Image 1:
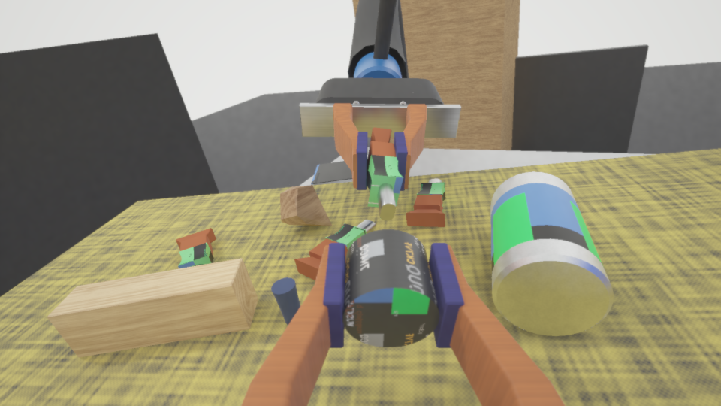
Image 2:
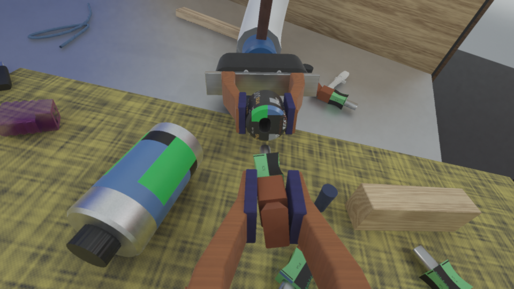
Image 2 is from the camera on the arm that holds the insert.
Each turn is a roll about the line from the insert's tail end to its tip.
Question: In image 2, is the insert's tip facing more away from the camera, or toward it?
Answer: away
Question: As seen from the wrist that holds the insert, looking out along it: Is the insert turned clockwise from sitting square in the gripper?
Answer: no
